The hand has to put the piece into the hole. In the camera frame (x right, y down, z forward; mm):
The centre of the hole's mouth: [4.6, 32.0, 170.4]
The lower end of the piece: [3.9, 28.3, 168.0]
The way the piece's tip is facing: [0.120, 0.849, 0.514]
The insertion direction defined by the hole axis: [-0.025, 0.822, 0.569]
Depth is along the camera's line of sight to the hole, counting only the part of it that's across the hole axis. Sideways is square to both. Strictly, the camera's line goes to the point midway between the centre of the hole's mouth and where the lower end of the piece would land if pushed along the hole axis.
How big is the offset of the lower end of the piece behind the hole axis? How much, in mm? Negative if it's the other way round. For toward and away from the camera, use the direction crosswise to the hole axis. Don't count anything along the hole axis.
0.1

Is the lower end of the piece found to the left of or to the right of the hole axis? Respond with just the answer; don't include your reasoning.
Left

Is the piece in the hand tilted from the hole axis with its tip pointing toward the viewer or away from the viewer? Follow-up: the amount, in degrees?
3° toward

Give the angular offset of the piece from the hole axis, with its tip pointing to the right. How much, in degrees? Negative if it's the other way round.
9
